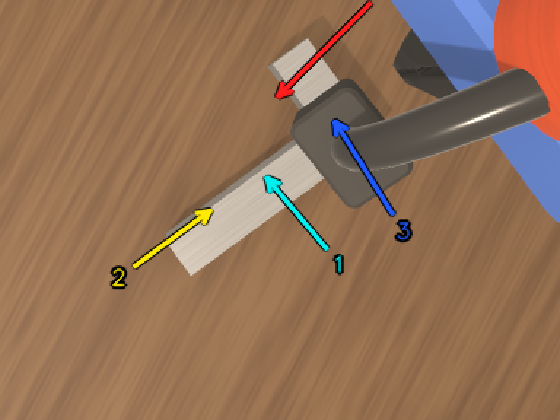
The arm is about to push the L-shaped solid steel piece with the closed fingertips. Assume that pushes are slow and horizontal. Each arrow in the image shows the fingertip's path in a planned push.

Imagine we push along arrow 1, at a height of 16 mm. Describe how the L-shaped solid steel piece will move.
It slides, and turns clockwise by about 15° (seen from above).
